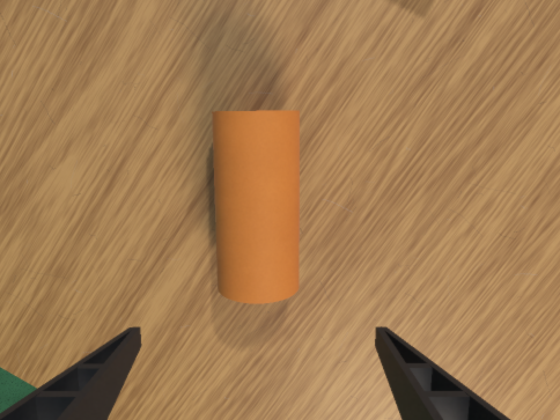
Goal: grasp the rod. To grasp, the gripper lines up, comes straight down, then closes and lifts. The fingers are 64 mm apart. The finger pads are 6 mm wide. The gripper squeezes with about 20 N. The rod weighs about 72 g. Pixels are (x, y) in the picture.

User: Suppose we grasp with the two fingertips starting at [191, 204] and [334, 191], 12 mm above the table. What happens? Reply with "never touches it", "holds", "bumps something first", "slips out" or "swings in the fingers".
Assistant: holds
